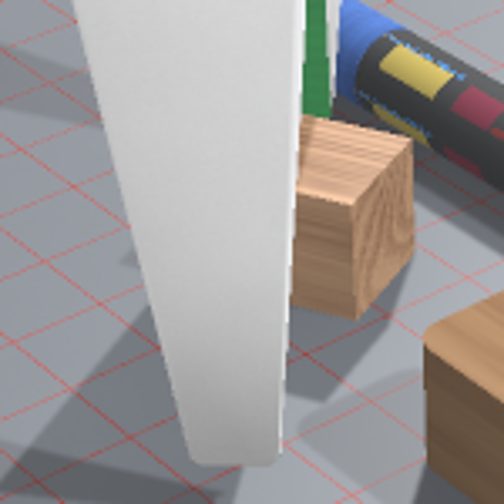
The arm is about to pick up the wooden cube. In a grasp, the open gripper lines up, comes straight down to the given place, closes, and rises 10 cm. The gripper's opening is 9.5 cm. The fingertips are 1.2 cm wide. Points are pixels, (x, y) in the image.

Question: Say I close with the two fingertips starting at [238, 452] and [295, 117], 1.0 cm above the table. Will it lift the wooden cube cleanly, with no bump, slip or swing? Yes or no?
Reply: Yes
